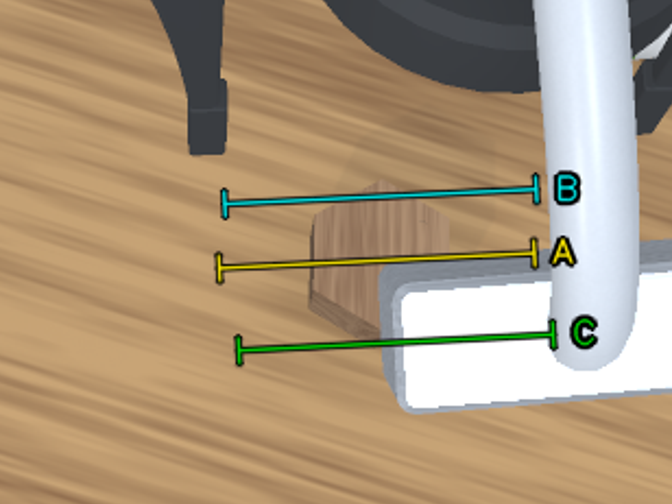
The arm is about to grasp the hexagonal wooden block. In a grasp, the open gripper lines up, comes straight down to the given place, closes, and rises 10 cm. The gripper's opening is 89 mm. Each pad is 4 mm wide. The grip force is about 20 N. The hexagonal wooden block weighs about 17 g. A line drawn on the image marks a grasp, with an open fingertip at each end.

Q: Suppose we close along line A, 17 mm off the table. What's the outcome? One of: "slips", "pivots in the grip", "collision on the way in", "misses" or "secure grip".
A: secure grip
